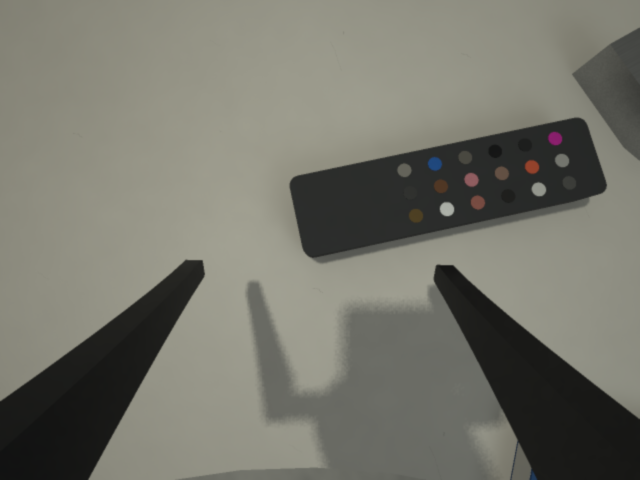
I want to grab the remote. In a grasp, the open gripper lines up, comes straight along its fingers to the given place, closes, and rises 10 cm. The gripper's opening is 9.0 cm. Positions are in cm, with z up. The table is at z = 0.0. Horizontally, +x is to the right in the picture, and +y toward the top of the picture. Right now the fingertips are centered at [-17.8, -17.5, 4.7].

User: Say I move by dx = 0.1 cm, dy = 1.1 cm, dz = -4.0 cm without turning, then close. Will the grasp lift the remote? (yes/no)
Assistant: no
